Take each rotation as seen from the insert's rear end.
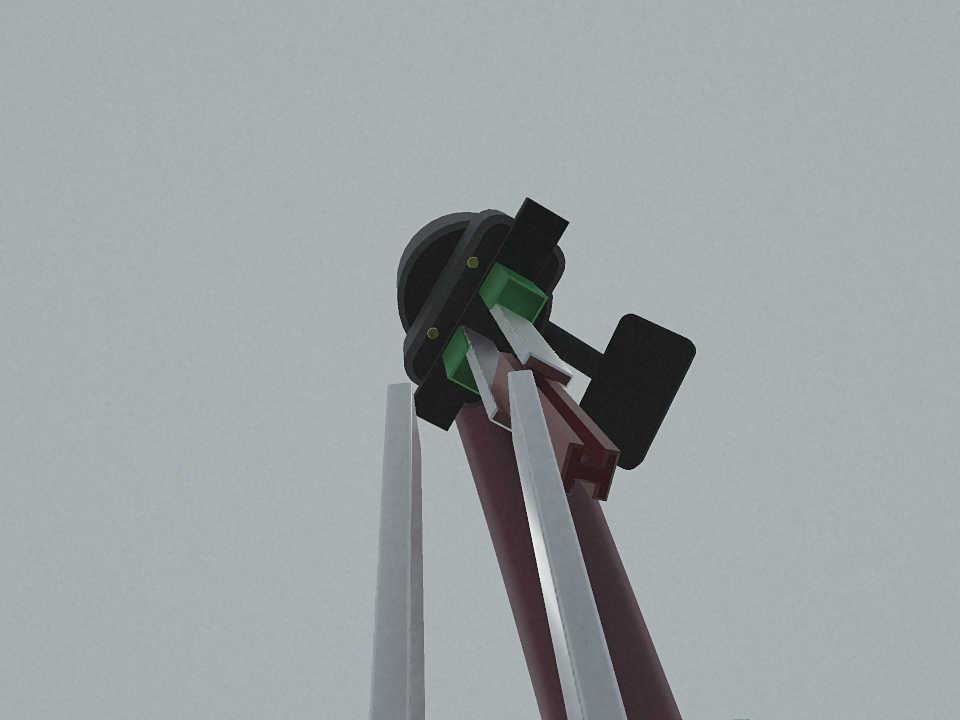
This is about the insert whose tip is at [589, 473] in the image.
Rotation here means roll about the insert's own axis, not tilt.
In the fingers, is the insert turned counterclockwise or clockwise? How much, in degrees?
Clockwise, 17 degrees

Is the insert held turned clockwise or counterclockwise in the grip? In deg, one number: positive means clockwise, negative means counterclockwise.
17
